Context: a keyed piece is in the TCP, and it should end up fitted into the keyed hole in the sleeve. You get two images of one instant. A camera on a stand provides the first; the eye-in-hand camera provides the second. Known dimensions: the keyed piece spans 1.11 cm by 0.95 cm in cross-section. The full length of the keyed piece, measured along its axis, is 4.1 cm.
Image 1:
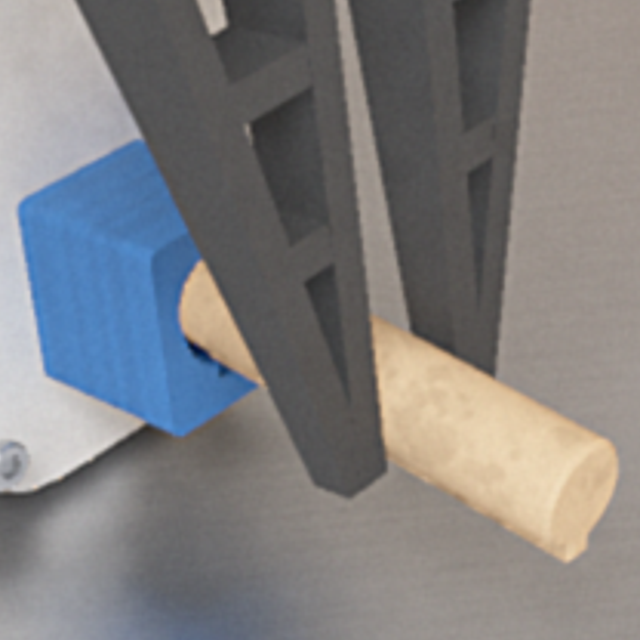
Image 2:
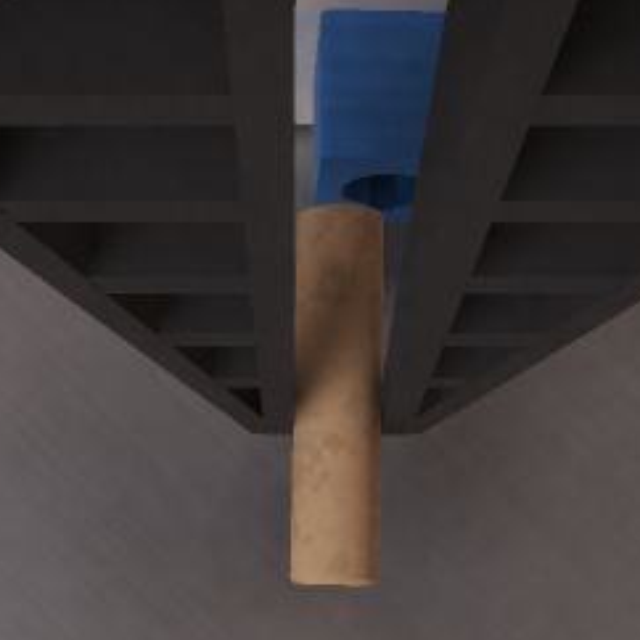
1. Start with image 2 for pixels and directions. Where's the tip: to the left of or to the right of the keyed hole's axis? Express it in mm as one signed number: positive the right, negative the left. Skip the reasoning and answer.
-5.2

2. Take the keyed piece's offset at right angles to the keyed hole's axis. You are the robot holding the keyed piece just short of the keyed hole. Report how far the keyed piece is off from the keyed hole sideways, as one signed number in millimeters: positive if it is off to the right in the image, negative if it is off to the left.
-5.2 mm

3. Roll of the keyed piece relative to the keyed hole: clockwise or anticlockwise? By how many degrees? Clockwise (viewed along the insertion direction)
anticlockwise, 1.9 degrees

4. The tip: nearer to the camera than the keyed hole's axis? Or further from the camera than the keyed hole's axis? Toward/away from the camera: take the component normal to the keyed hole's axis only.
nearer

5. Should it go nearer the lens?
No

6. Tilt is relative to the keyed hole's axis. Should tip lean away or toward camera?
away

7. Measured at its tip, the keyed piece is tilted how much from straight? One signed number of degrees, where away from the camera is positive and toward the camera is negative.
-7.6°

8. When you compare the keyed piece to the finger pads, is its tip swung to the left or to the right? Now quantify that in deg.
right, 1.2 degrees

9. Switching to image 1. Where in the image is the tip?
(214, 290)

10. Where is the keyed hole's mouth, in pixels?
(226, 311)

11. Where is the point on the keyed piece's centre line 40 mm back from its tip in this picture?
(576, 493)

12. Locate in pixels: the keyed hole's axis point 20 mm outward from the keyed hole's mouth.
(390, 376)

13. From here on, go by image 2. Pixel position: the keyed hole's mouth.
(386, 192)

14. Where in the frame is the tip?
(341, 213)

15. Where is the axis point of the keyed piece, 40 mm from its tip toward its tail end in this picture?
(334, 576)

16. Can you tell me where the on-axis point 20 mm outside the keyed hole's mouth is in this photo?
(388, 358)

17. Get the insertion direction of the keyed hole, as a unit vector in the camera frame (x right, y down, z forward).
[0.01, -0.98, 0.22]

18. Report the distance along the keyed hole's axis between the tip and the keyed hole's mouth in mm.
5.3 mm

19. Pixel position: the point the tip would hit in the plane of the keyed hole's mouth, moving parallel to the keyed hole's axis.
(340, 168)

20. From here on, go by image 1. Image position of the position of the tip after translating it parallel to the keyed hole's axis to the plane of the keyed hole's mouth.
(172, 274)
